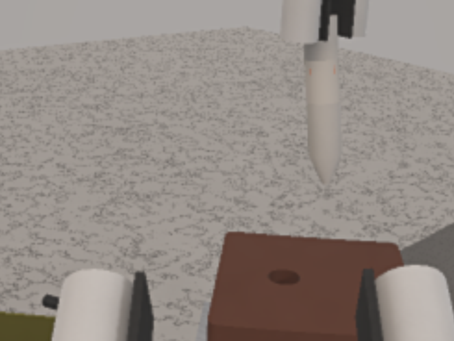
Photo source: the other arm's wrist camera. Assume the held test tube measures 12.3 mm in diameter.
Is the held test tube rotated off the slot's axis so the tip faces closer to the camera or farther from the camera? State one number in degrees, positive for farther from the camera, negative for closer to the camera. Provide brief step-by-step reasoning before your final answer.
If it were straight, the held test tube would be seen about 70° from end-on
It's seen about 74° from end-on
Its rear end leans 74 - 70 = 4° farther from the camera, so its tip points closer to the camera
Answer: -4

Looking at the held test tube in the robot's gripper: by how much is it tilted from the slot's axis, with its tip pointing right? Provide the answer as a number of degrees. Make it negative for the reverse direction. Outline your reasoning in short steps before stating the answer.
Tip at (326, 183)
50 mm back along its center line: (321, 47)
If it were straight, that would be at (339, 49)
The difference has a component of 18.1 px left
At about 2.83 px/mm, that's 18.1 / 2.83 = 6.4 mm
Its rear end leans asin(6.4 / 50) = 7° that way, so its tip points right
Answer: 7

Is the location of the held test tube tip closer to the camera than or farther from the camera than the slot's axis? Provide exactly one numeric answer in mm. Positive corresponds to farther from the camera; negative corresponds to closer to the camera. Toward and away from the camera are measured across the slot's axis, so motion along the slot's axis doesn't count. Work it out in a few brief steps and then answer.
Tip at (326, 183), slot at (284, 277)
Gap along the axis ≈ 44.7 mm
Pushed straight in, it lands at (314, 290)
Its miss has a component of 10.1 px closer to the camera
Scale that way ≈ 1.19 px/mm
Offset = 10.1 / 1.19 = 8.5 mm
Answer: -8.5
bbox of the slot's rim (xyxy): [267, 269, 300, 284]
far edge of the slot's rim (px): (285, 269)
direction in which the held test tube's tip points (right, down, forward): [0.05, 0.99, 0.12]
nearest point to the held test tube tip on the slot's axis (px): (293, 172)
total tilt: 9°
